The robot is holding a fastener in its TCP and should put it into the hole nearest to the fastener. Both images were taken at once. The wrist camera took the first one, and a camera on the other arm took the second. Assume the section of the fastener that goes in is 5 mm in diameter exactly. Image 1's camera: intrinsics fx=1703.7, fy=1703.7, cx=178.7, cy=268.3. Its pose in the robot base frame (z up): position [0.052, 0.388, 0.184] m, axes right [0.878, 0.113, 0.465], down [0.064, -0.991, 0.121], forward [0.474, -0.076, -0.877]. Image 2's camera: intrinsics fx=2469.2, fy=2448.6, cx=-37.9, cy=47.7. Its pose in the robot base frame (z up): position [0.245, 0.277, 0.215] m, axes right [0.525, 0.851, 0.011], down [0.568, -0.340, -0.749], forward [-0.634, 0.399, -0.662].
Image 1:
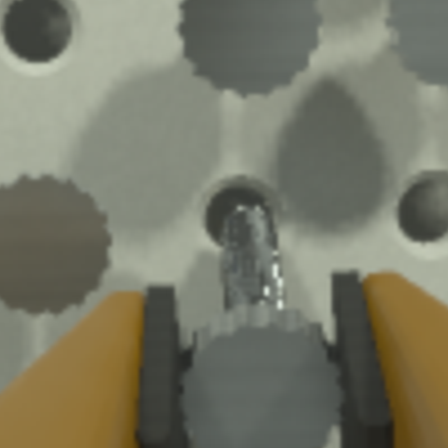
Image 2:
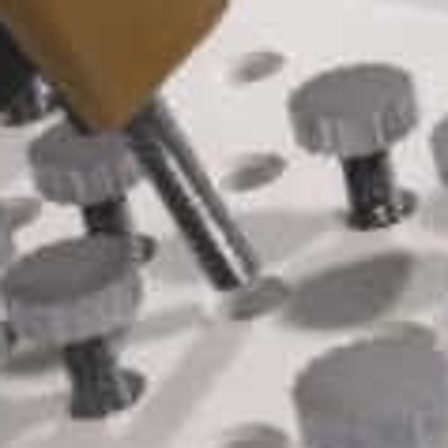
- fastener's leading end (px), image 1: (248, 231)
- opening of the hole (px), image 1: (239, 220)
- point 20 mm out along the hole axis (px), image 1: (263, 250)
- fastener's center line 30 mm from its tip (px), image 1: (260, 380)
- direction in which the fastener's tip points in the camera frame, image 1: [0.01, -0.38, 0.92]
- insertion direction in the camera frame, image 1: [-0.06, -0.15, 0.99]
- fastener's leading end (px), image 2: (236, 275)
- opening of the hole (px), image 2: (244, 297)
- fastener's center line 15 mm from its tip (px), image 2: (162, 151)
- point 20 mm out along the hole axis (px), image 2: (195, 104)
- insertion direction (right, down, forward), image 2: [0.26, 0.89, 0.37]
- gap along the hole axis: 2.8 mm
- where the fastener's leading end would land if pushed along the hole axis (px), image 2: (243, 302)
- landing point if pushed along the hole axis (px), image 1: (245, 227)
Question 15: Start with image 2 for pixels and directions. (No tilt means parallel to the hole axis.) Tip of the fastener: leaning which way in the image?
Right
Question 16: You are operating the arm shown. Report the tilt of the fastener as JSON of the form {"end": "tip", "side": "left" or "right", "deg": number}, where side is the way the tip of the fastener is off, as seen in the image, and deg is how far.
{"end": "tip", "side": "right", "deg": 14}
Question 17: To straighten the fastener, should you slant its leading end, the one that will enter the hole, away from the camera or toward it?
toward
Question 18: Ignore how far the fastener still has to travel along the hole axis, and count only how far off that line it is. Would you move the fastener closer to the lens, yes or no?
No
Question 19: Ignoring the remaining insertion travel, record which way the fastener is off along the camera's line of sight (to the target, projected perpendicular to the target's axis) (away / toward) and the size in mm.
Toward, 0.8 mm
